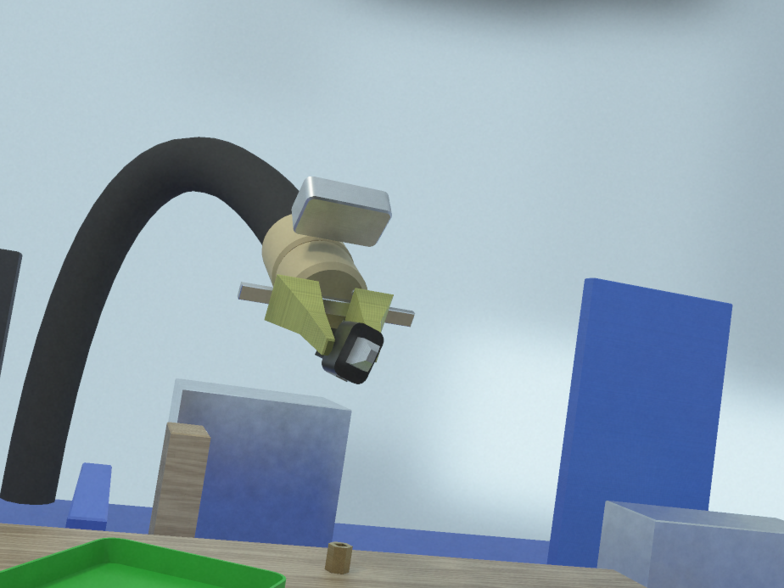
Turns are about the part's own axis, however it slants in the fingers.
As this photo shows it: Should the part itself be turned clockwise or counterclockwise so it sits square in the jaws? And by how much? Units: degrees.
17.7° counterclockwise
